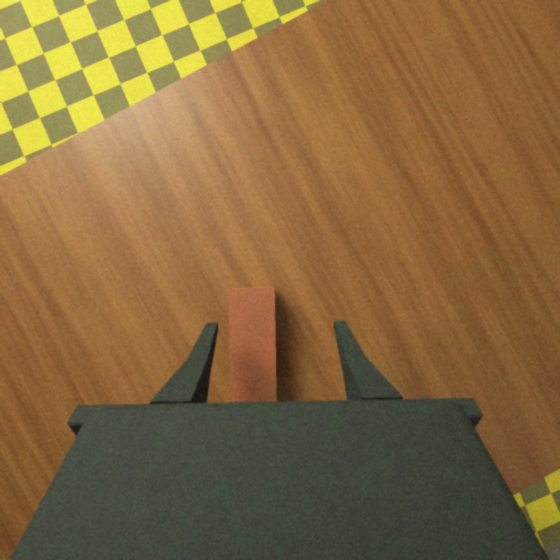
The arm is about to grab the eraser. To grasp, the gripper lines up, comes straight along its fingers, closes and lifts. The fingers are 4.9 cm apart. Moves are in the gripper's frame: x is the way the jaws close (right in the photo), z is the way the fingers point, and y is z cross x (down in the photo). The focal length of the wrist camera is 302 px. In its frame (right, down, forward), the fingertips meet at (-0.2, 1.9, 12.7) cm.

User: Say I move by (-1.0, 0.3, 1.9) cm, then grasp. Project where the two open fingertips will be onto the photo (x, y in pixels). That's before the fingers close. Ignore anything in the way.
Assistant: (203, 302) and (305, 301)

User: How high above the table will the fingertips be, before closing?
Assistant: 0.7 cm

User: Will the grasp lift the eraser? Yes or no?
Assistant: Yes
